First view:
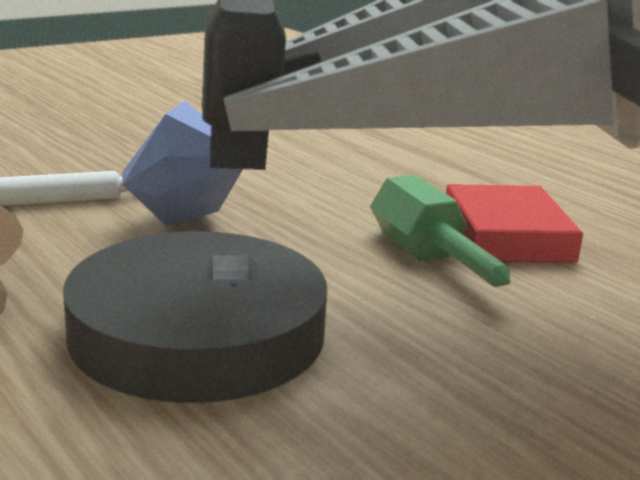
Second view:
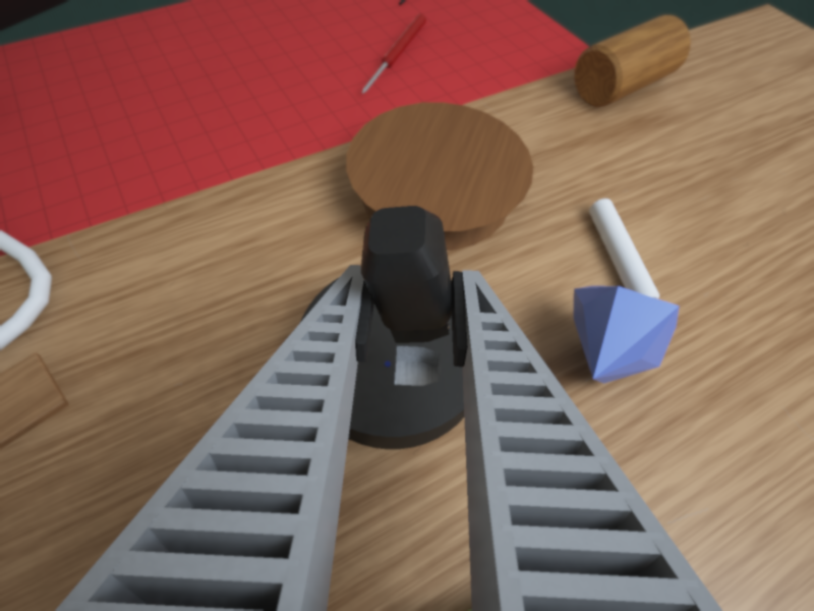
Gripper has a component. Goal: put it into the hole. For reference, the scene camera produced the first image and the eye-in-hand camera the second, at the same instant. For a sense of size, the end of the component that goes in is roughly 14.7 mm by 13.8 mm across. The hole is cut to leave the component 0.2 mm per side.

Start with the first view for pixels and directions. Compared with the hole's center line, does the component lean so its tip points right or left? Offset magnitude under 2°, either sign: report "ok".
Left

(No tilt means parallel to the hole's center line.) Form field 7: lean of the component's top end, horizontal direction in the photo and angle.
Right, 3°

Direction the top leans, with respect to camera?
Toward the camera.

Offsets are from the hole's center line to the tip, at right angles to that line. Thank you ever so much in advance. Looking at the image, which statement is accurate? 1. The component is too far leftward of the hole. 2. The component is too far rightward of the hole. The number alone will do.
2

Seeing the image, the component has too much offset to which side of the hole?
The right
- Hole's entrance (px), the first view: (231, 267)
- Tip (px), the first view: (236, 155)
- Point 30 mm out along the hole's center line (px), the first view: (233, 161)
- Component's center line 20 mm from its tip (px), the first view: (241, 83)
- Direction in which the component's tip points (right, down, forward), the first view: [-0.11, 0.82, 0.55]
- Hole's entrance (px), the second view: (418, 365)
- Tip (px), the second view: (423, 320)
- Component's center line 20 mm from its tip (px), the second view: (412, 281)
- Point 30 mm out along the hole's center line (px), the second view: (422, 320)
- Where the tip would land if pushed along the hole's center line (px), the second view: (418, 368)
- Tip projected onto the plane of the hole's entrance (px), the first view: (235, 267)

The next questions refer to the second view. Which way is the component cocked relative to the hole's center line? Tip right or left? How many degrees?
10° right

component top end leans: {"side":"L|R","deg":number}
{"side":"L","deg":10}
